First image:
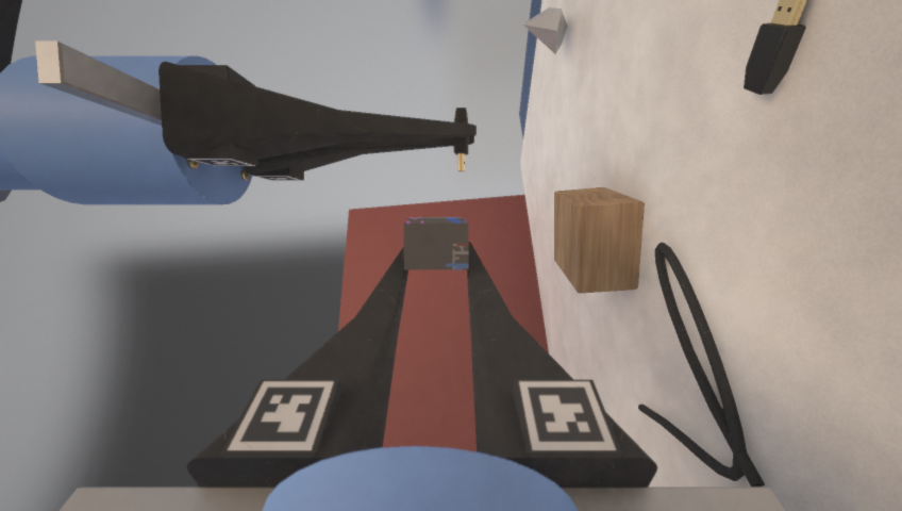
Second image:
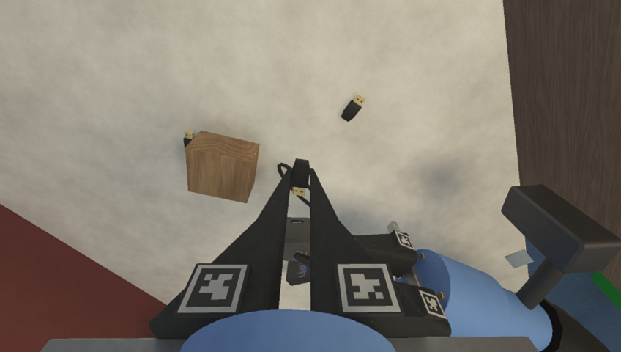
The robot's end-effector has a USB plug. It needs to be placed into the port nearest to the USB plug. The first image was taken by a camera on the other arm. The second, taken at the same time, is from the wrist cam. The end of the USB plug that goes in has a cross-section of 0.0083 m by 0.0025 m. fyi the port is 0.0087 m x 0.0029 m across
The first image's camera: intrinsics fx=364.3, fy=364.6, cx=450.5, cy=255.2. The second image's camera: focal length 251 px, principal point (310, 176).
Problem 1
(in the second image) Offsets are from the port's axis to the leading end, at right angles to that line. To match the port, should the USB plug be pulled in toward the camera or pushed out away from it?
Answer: Pulled in
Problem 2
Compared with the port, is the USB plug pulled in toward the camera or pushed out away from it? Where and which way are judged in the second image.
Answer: Pushed out
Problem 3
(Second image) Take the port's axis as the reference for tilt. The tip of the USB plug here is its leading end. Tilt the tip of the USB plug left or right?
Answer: Right
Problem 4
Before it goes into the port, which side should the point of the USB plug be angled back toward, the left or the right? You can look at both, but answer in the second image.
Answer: It should be angled back toward the right.
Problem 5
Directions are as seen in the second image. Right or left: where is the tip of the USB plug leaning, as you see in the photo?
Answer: left
